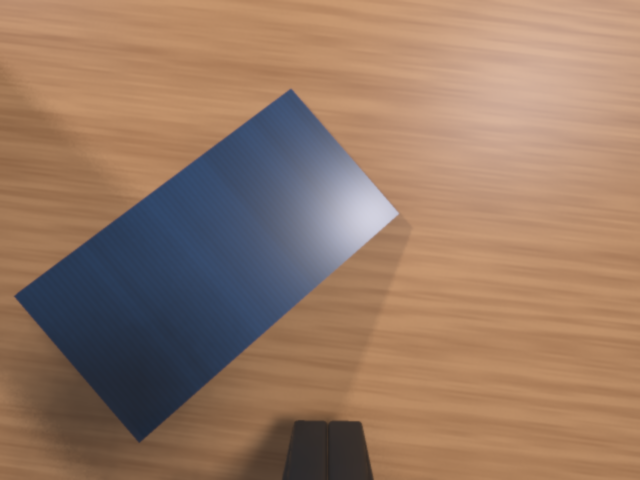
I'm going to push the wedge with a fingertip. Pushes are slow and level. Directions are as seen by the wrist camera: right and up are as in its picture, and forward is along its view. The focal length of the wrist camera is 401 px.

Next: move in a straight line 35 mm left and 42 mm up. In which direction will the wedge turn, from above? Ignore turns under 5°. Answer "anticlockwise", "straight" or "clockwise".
straight

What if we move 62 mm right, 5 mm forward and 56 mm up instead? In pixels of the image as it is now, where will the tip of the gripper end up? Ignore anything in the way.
(515, 266)

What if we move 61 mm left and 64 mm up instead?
(134, 241)
